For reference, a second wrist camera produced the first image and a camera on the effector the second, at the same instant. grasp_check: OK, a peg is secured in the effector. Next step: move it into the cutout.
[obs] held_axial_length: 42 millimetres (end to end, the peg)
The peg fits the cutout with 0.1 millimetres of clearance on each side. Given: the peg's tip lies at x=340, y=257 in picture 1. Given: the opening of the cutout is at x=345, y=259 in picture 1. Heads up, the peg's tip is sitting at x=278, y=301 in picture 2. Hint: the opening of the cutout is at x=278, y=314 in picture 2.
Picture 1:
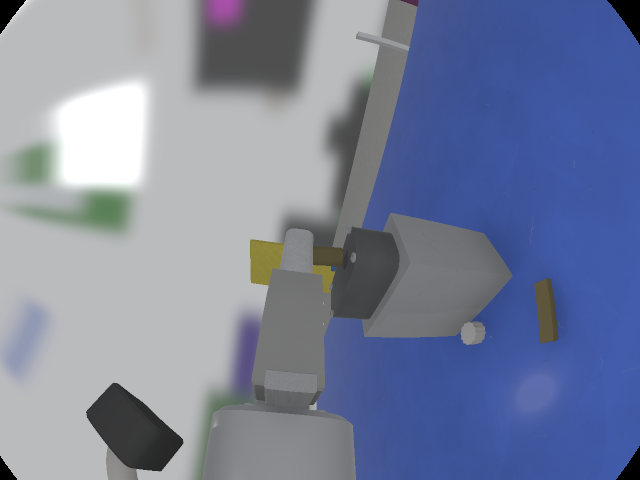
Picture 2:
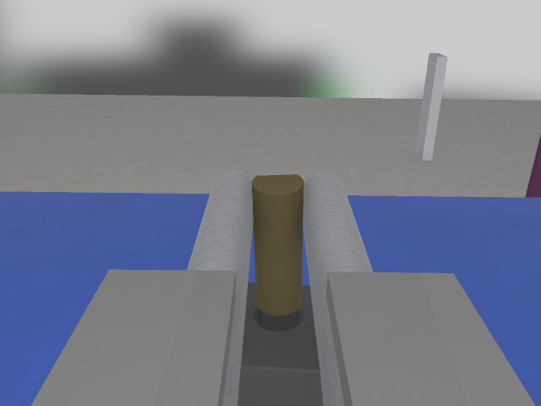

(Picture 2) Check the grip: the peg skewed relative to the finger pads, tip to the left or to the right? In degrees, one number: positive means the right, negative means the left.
1
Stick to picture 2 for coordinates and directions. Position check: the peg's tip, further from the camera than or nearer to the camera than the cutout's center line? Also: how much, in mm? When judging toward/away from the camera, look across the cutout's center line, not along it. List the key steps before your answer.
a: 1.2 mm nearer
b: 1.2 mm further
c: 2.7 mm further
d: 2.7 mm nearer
Picture 2: tip at x=278, y=301, cutout at x=278, y=314
Picture 1: tip at x=340, y=257, cutout at x=345, y=259
Let g be the gap along the axis, d the offset away from picture 2's camera, and s the offset to the right in picture 2
s ≈ 0.1 mm
In picture 2 it looks 4.1 mm out along the axis: 0.79 g + 0.61 d = 4.1
In picture 1 it looks -1.8 mm across the axis (down is positive): -0.64 d - 0.77 s = -1.8
Solving: g = 3.1 mm, d = 2.7 mm
Final answer: c
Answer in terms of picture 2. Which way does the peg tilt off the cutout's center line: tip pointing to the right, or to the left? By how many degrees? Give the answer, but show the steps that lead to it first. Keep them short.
Tip at x=278, y=301
30 mm back along its center line: x=278, y=218
If it were straight, that would be at x=280, y=213
The difference has a component of 2.4 px to the left
At about 3.56 px/mm, that's 2.4 / 3.56 = 0.7 mm
Its tail end leans asin(0.7 / 30) = 1° that way, so its tip points to the right
Final answer: right, 1°
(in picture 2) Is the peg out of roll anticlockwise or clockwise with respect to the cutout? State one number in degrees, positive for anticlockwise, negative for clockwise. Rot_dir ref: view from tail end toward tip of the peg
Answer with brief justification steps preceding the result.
Across its tip, its midline runs from x=256, y=302 to x=301, y=300
Matched to the cutout, that would run from x=256, y=300 to x=301, y=301
So it's rolled about 7° anticlockwise
Final answer: 7
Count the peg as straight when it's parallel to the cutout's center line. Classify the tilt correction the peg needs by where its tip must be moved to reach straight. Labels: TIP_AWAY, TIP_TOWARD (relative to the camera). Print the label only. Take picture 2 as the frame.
TIP_TOWARD
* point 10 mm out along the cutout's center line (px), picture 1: x=332, y=258
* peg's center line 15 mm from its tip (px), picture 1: x=321, y=255
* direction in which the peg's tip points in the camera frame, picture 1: [0.99, 0.06, 0.16]
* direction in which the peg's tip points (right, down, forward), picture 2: [0.01, 0.87, 0.49]
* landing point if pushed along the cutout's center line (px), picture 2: x=278, y=309
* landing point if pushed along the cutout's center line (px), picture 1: x=345, y=257
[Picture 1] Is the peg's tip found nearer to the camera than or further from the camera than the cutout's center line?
further
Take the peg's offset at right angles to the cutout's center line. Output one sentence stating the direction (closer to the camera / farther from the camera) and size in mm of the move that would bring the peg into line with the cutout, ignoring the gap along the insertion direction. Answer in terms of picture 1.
Move it 2.0 mm closer to the camera.
